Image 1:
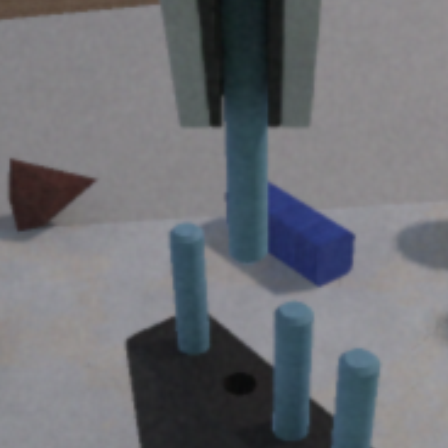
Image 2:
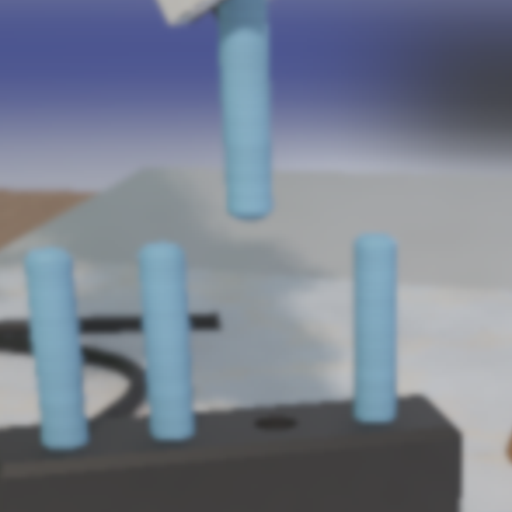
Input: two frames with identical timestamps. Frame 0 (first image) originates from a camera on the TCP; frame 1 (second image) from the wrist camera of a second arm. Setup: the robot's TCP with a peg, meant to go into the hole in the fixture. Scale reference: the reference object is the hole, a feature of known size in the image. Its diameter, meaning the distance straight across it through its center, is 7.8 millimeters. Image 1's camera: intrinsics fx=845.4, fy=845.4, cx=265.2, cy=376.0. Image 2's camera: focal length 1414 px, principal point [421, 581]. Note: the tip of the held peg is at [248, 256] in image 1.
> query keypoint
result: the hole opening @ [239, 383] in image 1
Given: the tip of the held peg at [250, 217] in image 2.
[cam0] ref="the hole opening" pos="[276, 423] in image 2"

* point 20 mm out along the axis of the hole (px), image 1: [237, 313]
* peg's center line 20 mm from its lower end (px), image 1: [246, 162]
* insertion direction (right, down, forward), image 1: [0.00, 0.75, 0.66]
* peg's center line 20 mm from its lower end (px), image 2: [245, 89]
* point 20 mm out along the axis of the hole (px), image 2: [272, 310]
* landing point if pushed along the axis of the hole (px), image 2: [257, 425]
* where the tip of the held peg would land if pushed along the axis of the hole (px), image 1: [250, 390]
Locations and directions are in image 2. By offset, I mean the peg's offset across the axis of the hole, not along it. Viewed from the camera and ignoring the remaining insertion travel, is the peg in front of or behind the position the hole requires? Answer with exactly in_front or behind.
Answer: in_front
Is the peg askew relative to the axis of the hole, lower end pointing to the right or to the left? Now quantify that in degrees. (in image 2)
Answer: 0°
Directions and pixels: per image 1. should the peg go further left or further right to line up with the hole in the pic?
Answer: further left
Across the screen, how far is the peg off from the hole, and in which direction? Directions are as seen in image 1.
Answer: 2 mm to the right
